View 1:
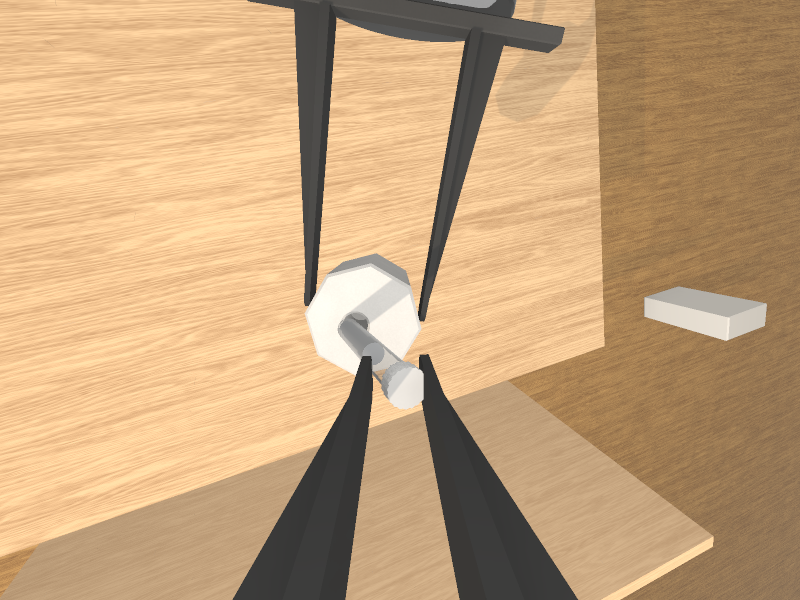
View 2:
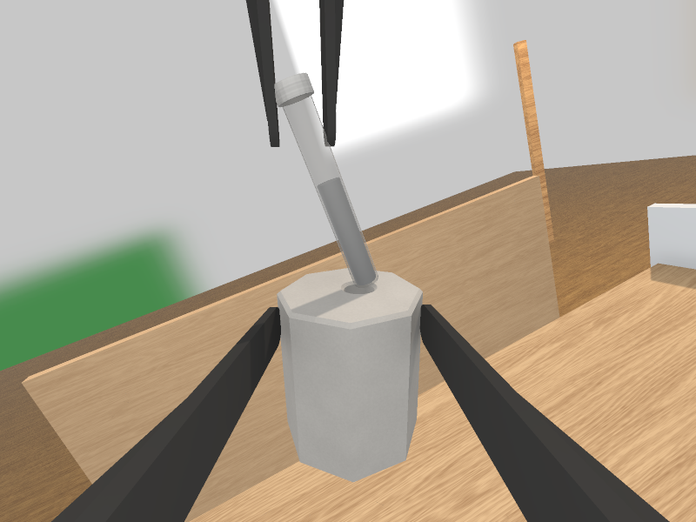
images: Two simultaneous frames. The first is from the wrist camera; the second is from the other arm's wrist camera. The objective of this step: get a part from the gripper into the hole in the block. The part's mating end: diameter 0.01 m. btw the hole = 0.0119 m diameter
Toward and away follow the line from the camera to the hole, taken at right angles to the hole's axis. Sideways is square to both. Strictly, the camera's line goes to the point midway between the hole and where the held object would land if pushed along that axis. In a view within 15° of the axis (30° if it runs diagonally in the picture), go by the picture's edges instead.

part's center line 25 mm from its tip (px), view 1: (361,342)
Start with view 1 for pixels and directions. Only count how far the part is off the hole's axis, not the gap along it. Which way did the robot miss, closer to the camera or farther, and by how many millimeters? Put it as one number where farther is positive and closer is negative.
+1.9 mm
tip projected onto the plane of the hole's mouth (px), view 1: (348,327)
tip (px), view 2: (366,281)
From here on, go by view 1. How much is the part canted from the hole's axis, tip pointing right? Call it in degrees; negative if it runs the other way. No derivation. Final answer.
-17.6
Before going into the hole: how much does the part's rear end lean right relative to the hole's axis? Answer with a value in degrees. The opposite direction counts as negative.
17.6
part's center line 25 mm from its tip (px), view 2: (344,223)
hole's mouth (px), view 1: (355,325)
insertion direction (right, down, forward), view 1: [-0.02, -0.18, 0.98]
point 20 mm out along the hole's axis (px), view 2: (358,236)
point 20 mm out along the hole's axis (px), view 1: (350,338)
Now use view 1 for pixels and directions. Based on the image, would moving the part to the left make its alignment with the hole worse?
Yes
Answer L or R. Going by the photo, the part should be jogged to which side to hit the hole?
R
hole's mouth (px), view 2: (359,287)
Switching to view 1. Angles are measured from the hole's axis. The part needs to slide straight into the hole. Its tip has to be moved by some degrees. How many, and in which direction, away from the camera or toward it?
9.5 degrees, toward the camera.
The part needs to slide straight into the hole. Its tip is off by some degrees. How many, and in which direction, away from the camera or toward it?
9.5 degrees, away from the camera.
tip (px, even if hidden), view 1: (347,328)
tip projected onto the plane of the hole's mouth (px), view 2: (366,285)
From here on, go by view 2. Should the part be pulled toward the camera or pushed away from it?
pulled
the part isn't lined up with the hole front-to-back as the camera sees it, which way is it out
back, away from the camera
